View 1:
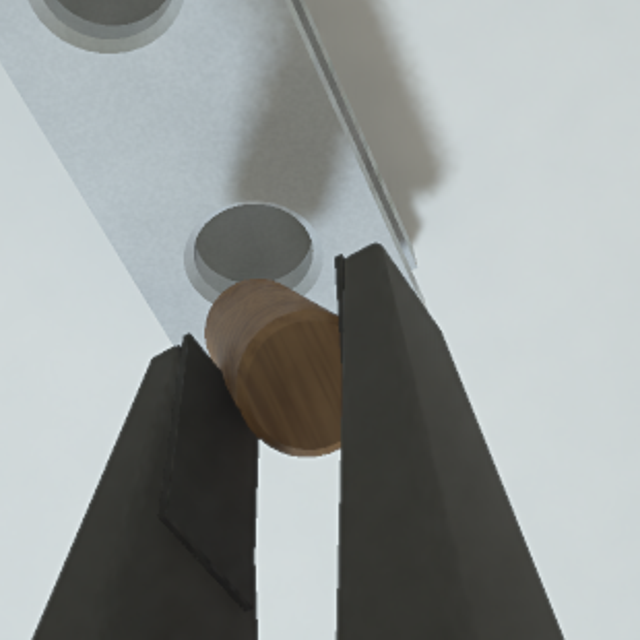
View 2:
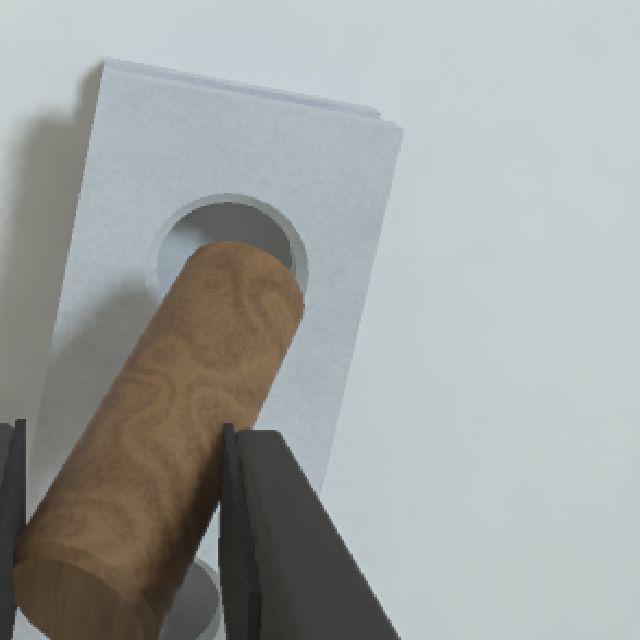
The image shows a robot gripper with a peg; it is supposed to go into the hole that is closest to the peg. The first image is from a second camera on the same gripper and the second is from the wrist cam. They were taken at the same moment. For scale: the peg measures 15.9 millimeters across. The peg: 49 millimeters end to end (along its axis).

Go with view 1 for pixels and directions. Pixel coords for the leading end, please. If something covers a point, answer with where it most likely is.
x=256, y=330
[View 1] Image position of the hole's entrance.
x=253, y=259
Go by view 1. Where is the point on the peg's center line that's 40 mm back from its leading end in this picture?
x=297, y=372
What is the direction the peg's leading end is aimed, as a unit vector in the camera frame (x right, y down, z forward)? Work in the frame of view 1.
[-0.15, 0.04, 0.99]
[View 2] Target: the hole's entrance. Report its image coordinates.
x=226, y=273
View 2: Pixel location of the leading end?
x=244, y=288
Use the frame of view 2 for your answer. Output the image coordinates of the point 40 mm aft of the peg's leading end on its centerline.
x=113, y=537
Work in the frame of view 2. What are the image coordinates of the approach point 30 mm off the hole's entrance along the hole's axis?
x=247, y=347
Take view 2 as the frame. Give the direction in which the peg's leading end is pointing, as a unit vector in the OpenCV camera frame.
[0.40, -0.51, 0.76]
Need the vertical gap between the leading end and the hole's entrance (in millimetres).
15 mm
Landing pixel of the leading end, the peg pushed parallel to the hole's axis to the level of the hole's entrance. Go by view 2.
x=235, y=257
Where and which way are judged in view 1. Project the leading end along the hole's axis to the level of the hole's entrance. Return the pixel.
x=255, y=272
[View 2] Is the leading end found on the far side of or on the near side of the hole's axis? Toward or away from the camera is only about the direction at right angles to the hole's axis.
near side
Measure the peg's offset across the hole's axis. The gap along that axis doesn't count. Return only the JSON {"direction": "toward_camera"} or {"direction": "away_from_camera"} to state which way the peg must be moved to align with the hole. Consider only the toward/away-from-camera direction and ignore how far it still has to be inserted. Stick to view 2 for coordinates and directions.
{"direction": "away_from_camera"}
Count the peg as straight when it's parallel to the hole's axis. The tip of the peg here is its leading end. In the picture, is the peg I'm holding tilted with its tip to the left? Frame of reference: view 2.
No
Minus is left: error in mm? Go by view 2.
2 mm
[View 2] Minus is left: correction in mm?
-2 mm
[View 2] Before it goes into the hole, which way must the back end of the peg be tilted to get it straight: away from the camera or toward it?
The back end must be tilted 17° toward the camera.
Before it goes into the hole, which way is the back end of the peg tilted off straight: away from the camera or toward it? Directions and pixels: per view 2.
The back end is tilted 17° away from the camera.
